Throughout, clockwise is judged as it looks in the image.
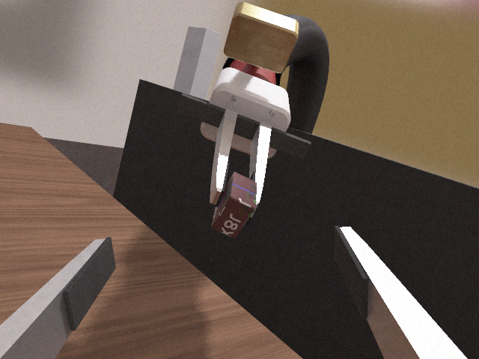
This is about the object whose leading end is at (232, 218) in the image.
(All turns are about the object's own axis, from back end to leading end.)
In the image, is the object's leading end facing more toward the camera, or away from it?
Toward

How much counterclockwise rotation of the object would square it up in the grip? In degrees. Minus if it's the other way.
+6.8

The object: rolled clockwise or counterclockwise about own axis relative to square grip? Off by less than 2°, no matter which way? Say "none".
Clockwise
